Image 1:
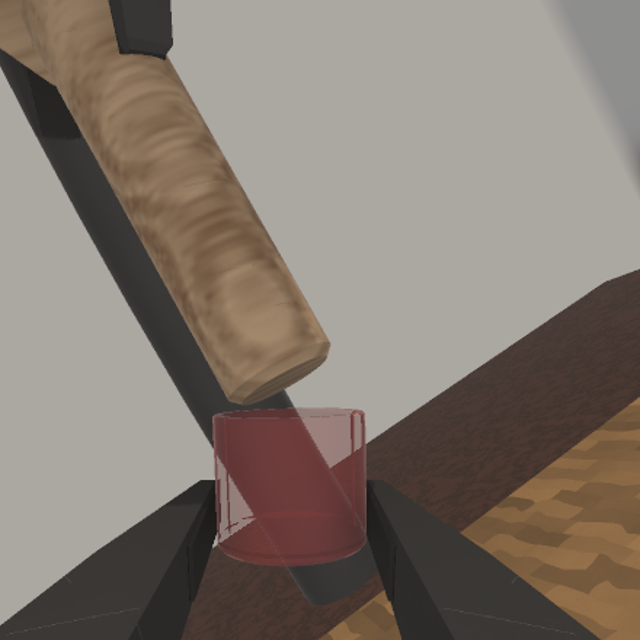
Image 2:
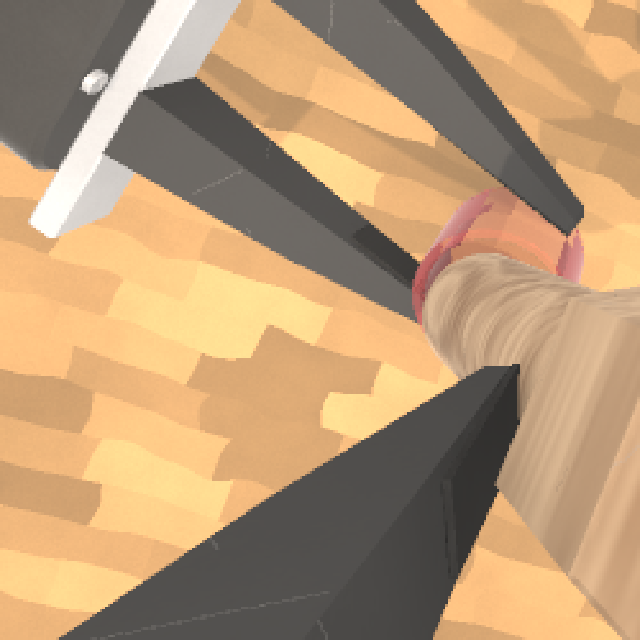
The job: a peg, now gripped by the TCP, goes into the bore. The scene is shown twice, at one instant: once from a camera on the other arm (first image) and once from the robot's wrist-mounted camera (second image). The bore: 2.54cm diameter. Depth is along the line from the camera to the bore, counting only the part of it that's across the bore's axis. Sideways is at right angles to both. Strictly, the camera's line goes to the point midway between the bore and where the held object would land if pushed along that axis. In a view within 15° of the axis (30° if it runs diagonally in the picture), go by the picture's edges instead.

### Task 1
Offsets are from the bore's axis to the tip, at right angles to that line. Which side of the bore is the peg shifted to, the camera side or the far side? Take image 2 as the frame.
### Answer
The camera side, 1 mm.
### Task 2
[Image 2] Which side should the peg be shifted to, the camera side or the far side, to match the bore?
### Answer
The far side, 1 mm.
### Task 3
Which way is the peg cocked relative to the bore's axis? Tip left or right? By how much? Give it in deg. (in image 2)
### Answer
15° left
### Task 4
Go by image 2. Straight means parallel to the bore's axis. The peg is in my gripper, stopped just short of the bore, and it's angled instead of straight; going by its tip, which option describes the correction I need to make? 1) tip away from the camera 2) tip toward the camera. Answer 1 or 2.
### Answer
2
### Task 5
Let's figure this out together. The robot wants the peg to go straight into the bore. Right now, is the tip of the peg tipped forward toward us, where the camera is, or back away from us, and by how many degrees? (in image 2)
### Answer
Back away from us, 25 degrees.
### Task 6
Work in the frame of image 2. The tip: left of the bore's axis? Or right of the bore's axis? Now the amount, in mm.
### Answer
0 mm
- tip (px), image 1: [284, 381]
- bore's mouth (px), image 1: [288, 412]
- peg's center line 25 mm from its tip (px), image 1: [223, 271]
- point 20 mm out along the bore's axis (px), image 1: [286, 309]
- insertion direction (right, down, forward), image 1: [0.03, 0.99, 0.11]
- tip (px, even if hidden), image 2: [484, 313]
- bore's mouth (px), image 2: [491, 304]
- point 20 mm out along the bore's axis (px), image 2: [468, 353]
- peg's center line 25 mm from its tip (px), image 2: [519, 336]
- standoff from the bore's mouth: 6 mm
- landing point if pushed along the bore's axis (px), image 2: [490, 299]
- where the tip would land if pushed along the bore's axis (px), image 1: [285, 412]
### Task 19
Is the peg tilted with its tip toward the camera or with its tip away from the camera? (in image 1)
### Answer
It's tilted 11° with its tip toward the camera.
